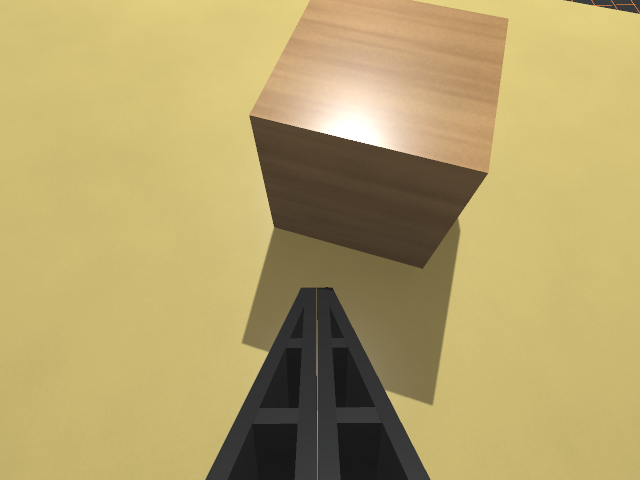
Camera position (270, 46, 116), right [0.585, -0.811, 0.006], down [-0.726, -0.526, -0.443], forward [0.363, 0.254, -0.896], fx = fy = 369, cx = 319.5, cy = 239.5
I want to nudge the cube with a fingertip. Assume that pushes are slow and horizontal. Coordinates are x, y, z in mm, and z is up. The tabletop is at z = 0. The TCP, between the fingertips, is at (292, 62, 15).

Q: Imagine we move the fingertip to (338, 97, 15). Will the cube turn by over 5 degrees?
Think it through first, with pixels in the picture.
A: The push goes from (316, 311) to (312, 148).
In the picture, it goes mostly up.
The center of mass is at (375, 137). Projected to the push's height, it's at (370, 160).
The push's line passes left of the center of mass.
Pushing up, left of the center of mass, turns it clockwise.
Answer: Yes
